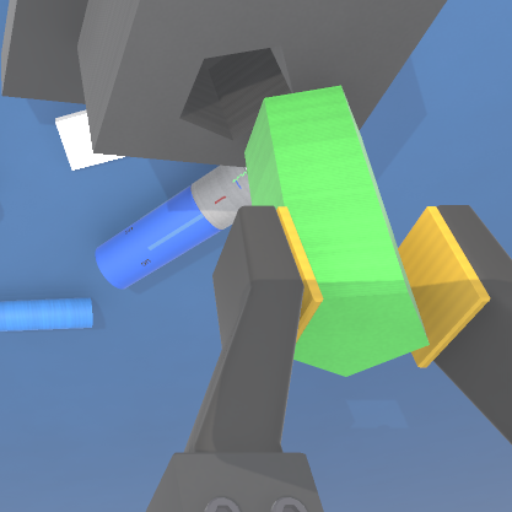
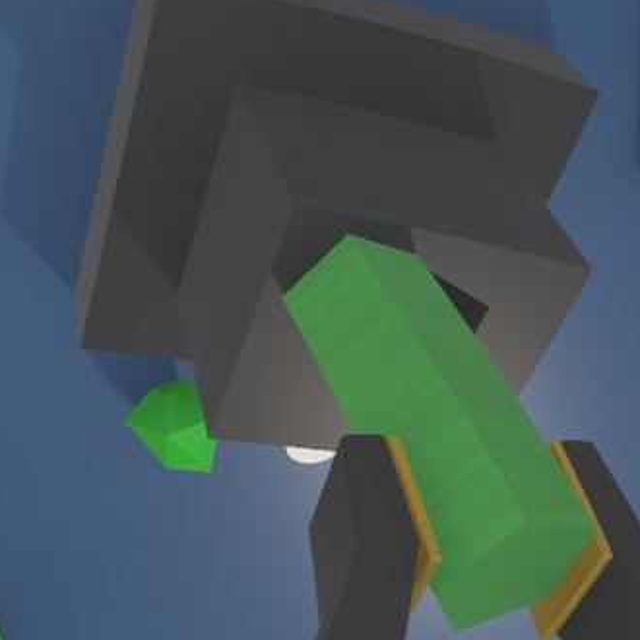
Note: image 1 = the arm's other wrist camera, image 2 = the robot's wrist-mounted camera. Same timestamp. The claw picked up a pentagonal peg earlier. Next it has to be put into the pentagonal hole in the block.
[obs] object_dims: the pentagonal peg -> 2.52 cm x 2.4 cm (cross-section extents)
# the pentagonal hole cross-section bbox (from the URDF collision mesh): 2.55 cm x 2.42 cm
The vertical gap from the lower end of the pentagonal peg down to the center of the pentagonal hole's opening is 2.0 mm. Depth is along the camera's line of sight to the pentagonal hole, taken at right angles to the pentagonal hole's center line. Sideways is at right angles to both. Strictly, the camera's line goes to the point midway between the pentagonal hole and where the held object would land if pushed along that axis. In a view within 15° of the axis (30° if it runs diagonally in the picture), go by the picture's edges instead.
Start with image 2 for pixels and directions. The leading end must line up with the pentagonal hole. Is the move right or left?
Right
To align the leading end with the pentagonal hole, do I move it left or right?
Right
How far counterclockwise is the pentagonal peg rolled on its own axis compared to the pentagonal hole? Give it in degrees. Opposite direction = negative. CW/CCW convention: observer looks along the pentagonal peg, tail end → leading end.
7
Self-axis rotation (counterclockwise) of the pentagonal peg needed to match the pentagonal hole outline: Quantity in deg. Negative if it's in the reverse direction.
-7
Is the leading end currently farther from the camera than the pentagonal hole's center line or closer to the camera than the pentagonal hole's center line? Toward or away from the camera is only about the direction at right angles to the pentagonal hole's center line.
Closer
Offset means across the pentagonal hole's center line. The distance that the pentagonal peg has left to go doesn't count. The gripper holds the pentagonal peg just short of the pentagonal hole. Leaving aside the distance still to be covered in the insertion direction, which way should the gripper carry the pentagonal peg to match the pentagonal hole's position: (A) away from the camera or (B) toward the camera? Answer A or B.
A
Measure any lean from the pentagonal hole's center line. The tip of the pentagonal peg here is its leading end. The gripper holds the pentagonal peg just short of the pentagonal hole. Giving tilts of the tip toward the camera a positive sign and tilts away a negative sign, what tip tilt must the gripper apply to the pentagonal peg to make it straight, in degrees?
-6°
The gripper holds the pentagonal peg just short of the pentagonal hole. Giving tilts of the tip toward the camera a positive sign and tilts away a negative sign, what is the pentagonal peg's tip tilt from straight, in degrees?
+6°
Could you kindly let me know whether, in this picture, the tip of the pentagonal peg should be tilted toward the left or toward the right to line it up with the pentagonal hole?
The tip should be tilted toward the right.
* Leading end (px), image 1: [301, 130]
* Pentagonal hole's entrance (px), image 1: [238, 94]
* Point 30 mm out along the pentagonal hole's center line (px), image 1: [274, 187]
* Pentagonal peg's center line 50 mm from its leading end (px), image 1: [341, 297]
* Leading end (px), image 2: [352, 294]
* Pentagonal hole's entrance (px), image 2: [422, 330]
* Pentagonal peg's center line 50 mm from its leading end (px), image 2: [487, 526]
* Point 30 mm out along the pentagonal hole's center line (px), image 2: [477, 451]
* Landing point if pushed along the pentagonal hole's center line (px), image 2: [349, 287]
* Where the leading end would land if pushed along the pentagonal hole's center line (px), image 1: [298, 125]
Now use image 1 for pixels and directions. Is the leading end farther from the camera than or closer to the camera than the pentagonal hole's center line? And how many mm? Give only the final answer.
Farther, 16.4 mm
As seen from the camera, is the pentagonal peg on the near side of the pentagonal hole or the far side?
far
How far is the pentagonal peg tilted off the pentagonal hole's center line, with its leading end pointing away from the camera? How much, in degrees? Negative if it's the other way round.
6
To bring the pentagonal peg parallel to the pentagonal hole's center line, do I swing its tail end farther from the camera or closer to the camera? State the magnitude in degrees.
Farther, 6°
